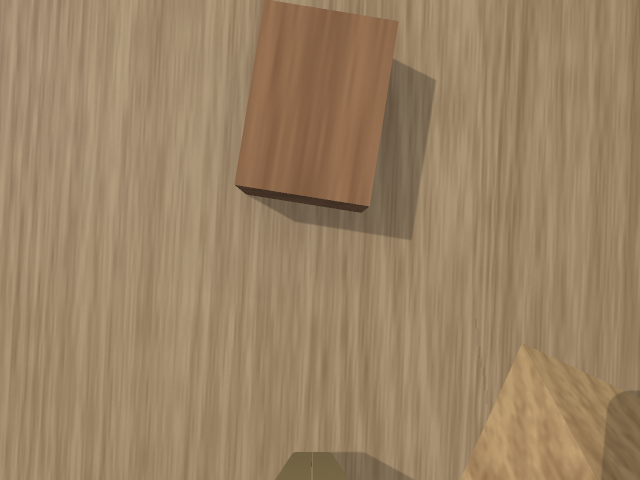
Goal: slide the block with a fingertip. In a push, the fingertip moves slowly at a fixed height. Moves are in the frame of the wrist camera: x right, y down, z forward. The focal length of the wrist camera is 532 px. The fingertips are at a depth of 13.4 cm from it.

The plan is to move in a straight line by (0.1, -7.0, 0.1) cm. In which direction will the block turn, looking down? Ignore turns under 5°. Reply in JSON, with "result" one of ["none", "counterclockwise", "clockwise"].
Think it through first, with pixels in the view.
The push goes from (312, 458) to (315, 179).
In the view, it goes mostly up.
The center of mass is at (316, 114).
The push's line passes through the center of mass.
Pushing up, through the center of mass, slides it with almost no turn.
Answer: {"result": "none"}
